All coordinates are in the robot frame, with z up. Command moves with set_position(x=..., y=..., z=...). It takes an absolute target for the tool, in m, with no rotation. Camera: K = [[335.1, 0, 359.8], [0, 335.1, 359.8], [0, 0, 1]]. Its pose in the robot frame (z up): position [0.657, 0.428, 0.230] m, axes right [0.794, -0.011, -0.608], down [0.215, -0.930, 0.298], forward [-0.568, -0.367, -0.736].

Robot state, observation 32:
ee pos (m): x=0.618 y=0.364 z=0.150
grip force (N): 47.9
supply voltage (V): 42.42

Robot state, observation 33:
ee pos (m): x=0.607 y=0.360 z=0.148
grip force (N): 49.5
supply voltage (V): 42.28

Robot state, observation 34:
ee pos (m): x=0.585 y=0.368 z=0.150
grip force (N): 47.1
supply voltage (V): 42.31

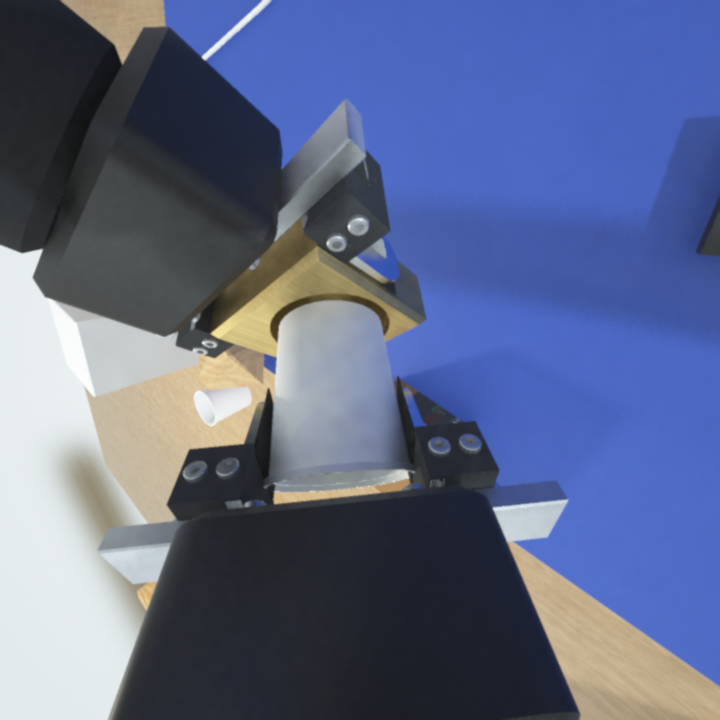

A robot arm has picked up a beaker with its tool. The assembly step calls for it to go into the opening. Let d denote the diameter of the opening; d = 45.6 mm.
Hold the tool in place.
set_position(x=0.585, y=0.368, z=0.150)
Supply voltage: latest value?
42.31 V
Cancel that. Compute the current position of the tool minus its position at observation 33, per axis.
x=-0.022 y=0.008 z=0.002
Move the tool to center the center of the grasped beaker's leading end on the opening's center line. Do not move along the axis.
set_position(x=0.585, y=0.368, z=0.150)
